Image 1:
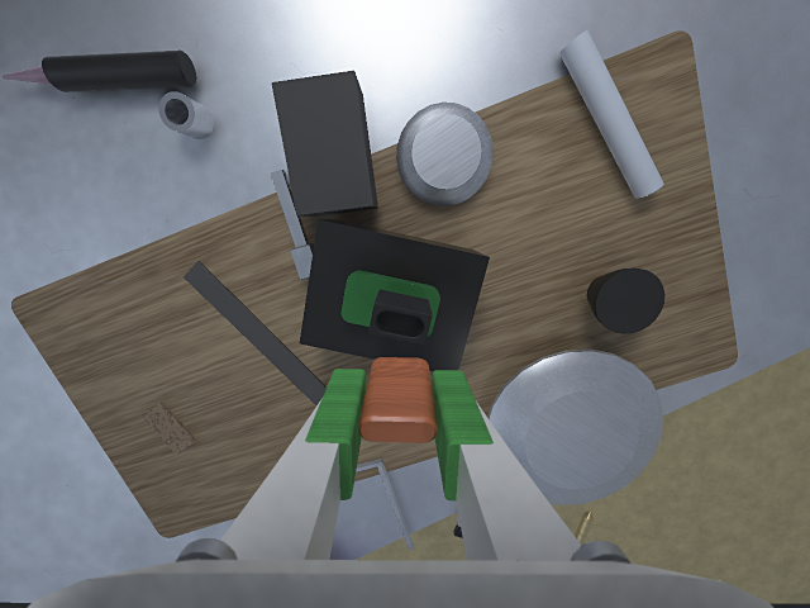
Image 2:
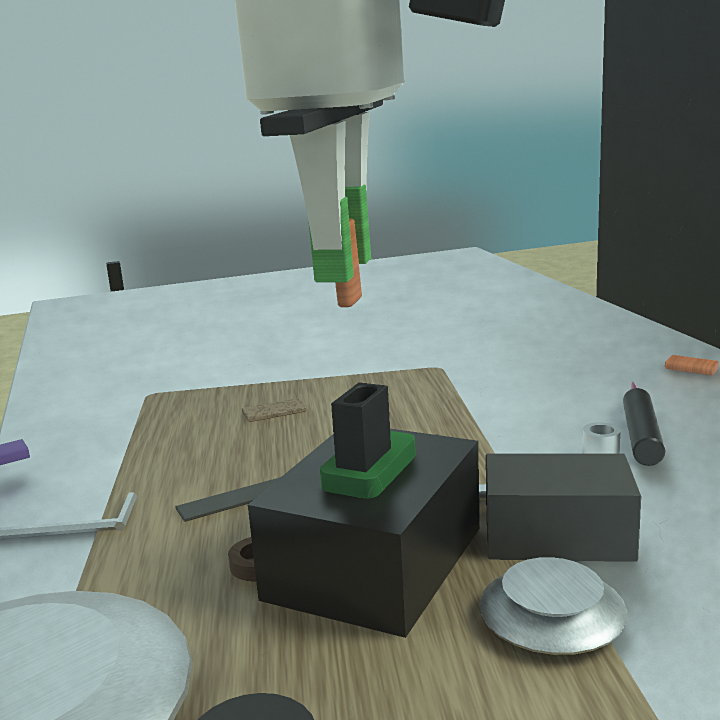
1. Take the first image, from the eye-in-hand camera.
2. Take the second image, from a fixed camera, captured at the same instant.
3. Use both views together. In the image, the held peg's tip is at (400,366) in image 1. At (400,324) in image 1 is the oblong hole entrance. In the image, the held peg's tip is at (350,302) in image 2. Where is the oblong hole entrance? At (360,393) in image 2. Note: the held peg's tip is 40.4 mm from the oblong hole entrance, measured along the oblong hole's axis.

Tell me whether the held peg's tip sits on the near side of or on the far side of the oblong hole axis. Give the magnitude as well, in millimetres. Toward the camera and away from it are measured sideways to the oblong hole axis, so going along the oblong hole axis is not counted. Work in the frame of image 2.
1 mm to the near side
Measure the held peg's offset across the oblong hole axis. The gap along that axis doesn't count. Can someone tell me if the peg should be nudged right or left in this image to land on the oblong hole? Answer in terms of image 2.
It should be nudged right.
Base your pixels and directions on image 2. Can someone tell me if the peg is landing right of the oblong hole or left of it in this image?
It's landing left of it.
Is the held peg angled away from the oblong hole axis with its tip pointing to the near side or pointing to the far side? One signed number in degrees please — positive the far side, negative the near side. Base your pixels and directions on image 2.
-1
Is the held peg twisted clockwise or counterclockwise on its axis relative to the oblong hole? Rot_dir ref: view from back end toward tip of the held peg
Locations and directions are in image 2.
Counterclockwise
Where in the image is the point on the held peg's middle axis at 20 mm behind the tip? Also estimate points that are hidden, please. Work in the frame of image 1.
(398,401)
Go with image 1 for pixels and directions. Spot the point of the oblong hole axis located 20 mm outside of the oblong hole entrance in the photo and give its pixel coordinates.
(398,340)
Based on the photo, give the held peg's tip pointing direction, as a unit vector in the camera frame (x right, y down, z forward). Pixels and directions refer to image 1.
[0.01, -0.28, 0.96]
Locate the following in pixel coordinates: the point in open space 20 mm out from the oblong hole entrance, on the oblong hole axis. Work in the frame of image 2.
(357,348)
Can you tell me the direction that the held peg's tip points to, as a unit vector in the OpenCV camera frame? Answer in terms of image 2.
[0.10, 0.94, 0.31]
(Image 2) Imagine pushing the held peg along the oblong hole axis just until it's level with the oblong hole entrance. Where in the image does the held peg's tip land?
(356,394)
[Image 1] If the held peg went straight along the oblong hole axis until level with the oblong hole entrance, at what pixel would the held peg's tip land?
(402,327)
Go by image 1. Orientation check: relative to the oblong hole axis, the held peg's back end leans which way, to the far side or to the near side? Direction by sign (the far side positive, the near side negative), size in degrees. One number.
2
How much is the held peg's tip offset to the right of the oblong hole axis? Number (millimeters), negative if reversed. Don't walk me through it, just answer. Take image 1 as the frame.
1
